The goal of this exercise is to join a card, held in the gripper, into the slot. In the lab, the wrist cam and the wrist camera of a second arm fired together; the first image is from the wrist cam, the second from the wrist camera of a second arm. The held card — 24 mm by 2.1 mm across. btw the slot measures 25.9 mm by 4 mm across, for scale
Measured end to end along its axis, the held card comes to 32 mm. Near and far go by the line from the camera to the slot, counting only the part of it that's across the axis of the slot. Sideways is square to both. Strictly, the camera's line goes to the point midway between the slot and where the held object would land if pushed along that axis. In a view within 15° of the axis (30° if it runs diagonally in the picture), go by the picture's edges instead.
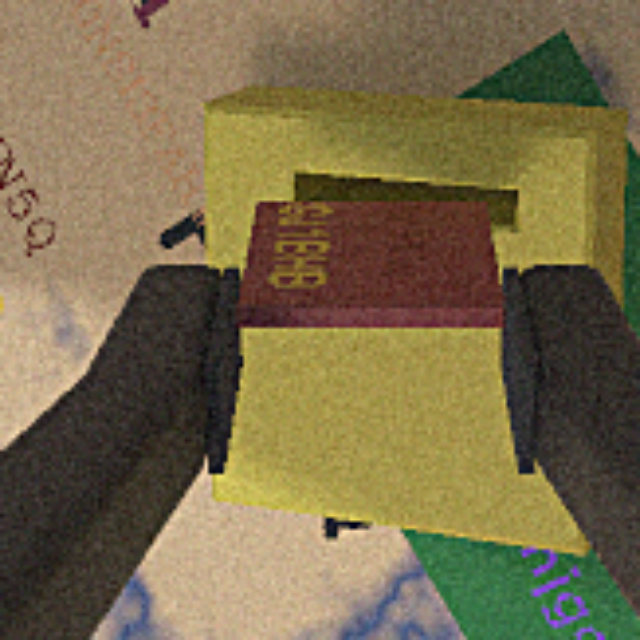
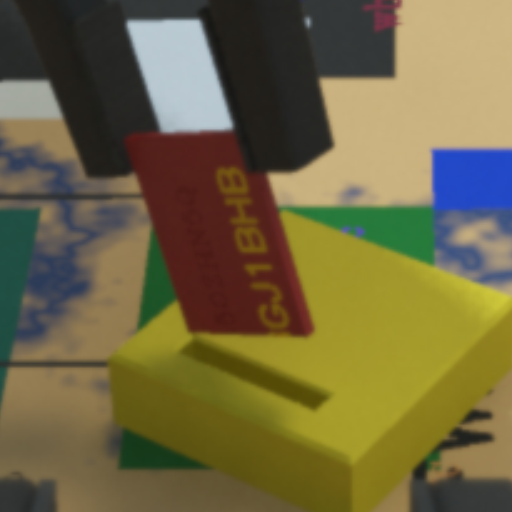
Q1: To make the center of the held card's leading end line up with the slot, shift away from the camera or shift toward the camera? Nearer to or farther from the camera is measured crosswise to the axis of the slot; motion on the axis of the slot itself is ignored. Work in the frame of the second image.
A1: away

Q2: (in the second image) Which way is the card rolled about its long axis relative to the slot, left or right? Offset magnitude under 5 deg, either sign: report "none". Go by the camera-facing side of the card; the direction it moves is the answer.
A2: none

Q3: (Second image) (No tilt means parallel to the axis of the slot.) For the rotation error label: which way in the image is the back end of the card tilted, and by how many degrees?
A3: Left, 14°

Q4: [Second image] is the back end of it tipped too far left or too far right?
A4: left

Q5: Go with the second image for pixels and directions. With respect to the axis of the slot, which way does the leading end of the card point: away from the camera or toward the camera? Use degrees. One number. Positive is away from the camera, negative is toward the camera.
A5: -17
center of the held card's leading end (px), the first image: (371, 209)
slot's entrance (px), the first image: (401, 199)
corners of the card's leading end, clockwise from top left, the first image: (257, 200), (485, 200), (485, 219), (257, 219)
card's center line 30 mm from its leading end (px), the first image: (371, 309)
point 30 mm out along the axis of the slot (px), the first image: (291, 266)
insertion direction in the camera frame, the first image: [0.36, -0.24, 0.90]
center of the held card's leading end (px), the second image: (250, 332)
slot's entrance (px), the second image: (252, 371)
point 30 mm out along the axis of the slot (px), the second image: (244, 207)
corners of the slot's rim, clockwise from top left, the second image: (177, 349), (192, 335), (329, 394), (314, 408)
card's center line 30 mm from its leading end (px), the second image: (191, 146)
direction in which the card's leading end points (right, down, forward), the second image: [0.29, 0.87, 0.41]
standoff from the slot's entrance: 8.0 mm
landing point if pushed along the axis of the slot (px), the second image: (252, 374)
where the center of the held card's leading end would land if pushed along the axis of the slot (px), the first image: (398, 194)

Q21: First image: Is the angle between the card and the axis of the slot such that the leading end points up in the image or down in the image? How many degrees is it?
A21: up, 15 deg

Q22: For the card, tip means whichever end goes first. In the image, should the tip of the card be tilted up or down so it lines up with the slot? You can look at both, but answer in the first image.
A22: down
